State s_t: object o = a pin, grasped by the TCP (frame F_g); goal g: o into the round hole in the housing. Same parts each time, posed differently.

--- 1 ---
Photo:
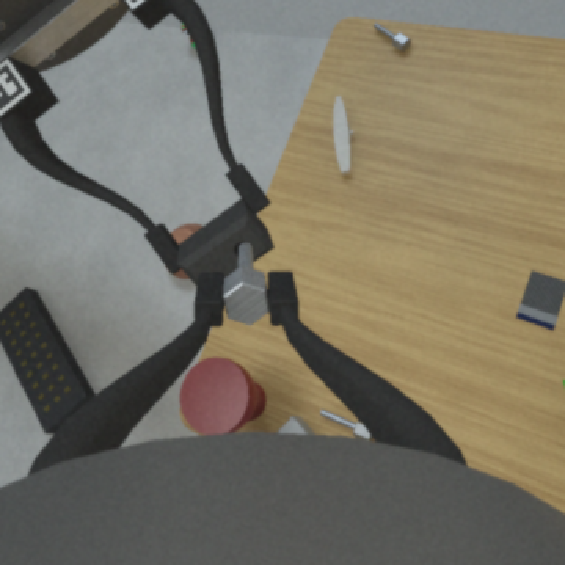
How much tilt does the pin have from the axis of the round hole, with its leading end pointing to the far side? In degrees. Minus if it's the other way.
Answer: -1

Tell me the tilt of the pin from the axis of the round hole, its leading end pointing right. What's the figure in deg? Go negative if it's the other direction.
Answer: 5
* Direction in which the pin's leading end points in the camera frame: [-0.02, -0.33, 0.94]

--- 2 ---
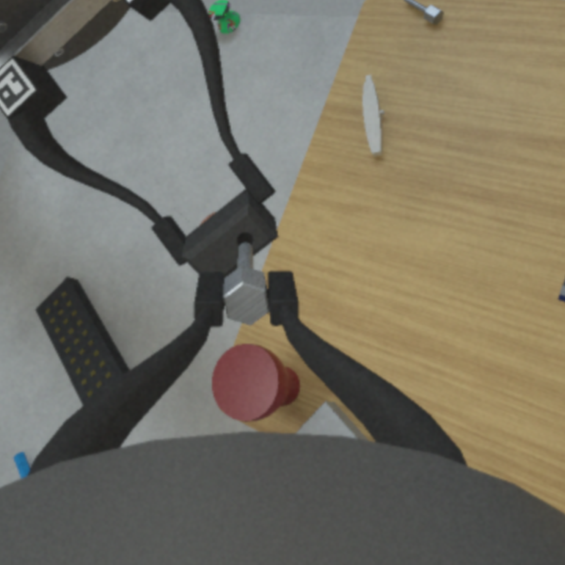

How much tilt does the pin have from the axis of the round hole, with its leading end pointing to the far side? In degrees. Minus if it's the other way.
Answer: 0

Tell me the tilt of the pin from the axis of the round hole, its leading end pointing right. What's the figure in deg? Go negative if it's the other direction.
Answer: 0
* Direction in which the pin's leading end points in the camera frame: [-0.02, -0.33, 0.94]
